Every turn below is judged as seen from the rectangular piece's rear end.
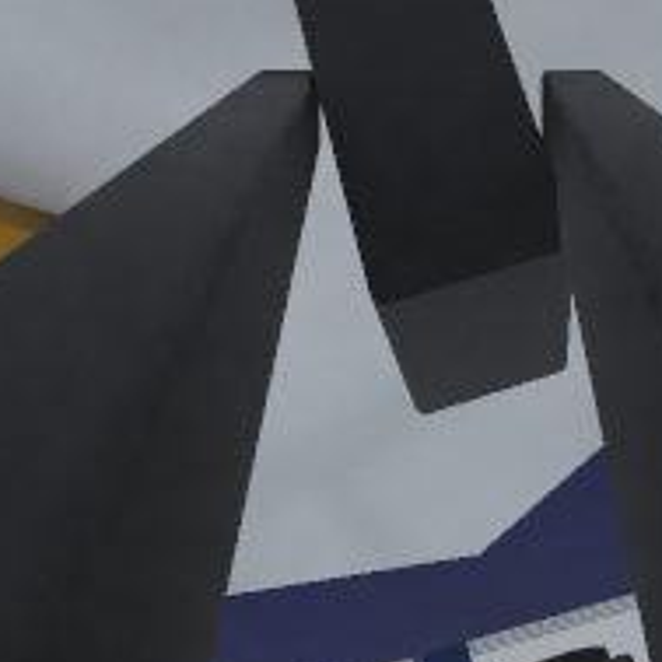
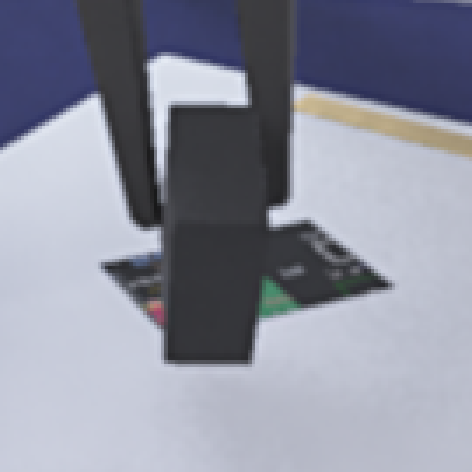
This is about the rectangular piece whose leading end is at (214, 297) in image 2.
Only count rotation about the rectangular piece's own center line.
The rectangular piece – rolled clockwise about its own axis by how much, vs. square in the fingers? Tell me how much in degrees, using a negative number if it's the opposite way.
-16
